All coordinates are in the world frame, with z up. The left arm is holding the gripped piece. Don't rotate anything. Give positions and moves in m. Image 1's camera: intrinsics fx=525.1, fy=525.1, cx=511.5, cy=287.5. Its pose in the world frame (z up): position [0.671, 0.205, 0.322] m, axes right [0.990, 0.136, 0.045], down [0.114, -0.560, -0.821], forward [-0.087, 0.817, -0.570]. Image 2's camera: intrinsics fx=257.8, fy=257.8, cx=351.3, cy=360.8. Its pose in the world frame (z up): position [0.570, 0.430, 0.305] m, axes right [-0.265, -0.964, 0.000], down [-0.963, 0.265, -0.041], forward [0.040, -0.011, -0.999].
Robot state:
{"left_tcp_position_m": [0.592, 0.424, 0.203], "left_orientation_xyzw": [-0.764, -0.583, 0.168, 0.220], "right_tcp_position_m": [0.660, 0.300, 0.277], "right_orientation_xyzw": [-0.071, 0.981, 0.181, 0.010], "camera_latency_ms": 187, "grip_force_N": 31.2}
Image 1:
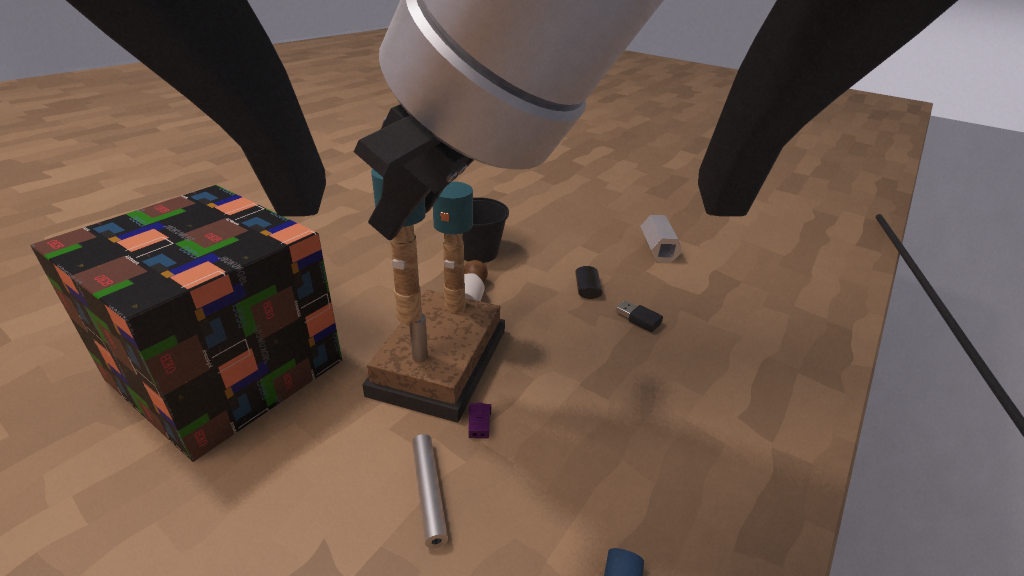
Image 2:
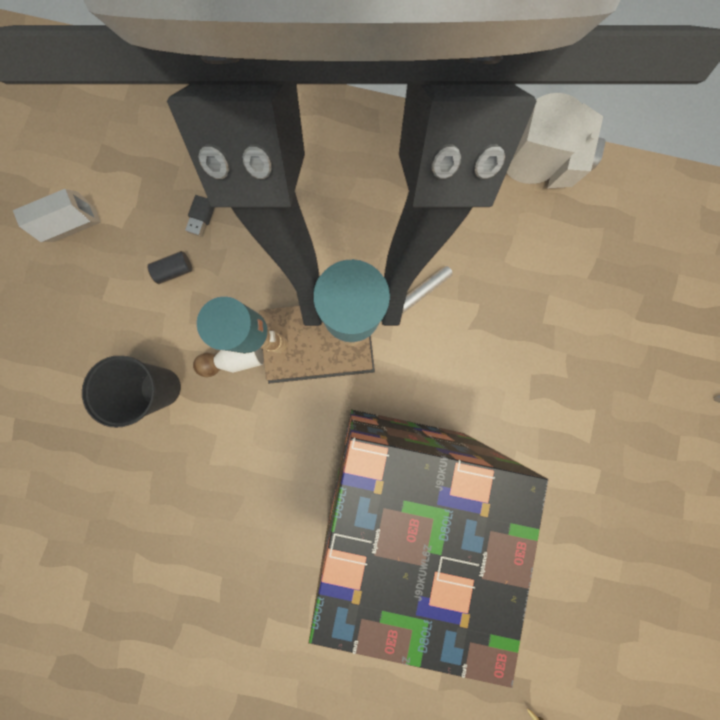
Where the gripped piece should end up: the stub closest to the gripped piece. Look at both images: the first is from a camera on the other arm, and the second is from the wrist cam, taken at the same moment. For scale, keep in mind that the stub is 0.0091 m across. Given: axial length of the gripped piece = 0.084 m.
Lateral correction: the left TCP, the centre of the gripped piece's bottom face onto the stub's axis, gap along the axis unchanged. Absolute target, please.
[0.596, 0.425, 0.203]
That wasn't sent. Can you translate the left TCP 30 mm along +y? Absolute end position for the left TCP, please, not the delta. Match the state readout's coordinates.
[0.592, 0.454, 0.203]
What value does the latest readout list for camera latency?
187 ms
